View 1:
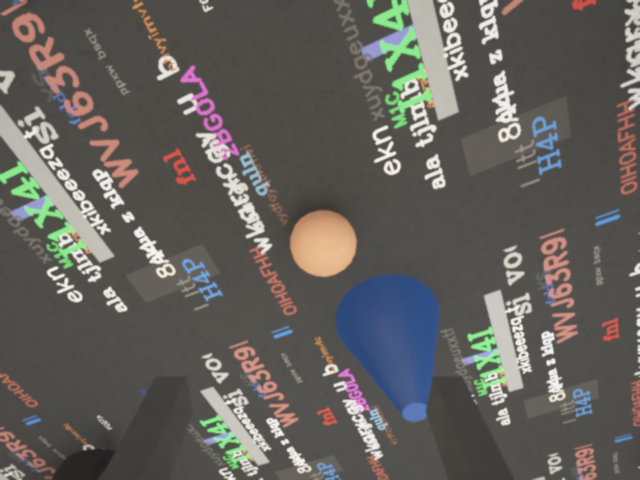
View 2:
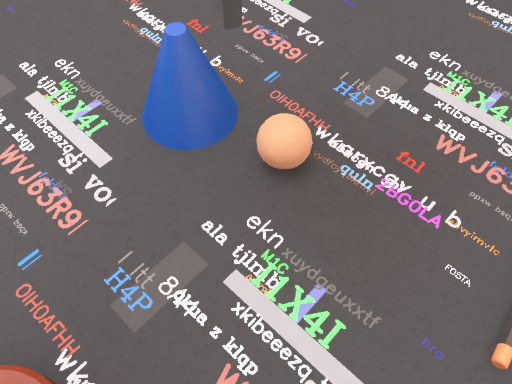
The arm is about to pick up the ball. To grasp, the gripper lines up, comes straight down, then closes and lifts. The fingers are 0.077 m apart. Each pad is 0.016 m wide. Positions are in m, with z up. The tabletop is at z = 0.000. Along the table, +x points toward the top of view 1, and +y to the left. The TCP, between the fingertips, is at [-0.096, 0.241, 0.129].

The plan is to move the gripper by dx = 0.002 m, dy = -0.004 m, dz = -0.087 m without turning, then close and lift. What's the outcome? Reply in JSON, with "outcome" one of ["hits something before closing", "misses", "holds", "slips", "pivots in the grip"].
{"outcome": "misses"}

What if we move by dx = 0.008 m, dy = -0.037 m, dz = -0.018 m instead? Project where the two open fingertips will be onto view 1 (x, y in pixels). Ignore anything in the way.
[305, 333] and [515, 334]

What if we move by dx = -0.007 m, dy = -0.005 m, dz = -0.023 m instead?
[224, 356] and [420, 356]

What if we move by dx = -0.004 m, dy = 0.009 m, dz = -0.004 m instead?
[168, 391] and [396, 391]

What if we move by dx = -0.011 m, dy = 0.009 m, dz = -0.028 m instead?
[195, 356] and [382, 357]

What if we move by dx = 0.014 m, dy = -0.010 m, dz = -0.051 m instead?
[245, 273] and [418, 275]

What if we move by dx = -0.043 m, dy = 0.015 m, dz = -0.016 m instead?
[183, 436] and [368, 436]
